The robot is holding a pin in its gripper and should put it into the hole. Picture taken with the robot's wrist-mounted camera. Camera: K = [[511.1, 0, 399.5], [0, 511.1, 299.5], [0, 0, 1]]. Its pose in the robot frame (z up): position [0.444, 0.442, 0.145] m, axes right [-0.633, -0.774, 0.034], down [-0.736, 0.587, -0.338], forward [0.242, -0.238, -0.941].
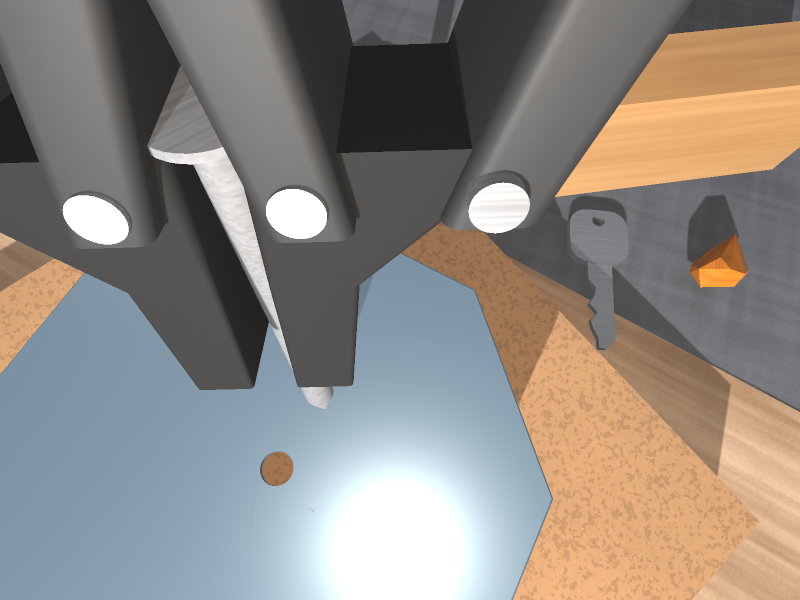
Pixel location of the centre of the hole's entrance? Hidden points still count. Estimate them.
(276, 468)
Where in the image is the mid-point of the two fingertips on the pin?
(288, 317)
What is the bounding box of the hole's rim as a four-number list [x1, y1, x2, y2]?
[260, 451, 293, 486]
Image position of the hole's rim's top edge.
(278, 451)
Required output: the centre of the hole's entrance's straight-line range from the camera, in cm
10.5 cm
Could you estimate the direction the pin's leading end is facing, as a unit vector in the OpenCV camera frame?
[0.02, 0.53, 0.85]
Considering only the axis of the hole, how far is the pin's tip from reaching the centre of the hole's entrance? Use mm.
Unclear from nearly end-on: about 0 to 11 mm. A side view would settle it.
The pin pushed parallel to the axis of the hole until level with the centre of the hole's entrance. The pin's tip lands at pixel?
(328, 410)
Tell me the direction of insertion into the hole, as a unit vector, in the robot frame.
[0.00, 0.00, -1.00]
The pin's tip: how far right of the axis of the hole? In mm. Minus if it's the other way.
9.2
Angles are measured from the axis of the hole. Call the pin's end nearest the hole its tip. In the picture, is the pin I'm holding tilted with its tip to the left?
No
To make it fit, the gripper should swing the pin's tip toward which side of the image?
Left
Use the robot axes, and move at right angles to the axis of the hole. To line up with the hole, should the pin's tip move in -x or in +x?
-x
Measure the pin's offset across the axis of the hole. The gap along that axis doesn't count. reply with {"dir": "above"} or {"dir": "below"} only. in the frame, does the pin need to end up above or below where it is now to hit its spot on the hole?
{"dir": "below"}
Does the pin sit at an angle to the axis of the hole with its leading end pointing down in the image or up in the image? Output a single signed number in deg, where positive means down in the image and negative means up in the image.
12.0
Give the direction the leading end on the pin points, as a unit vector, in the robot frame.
[-0.19, 0.09, -0.98]
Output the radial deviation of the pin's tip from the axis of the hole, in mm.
14.2
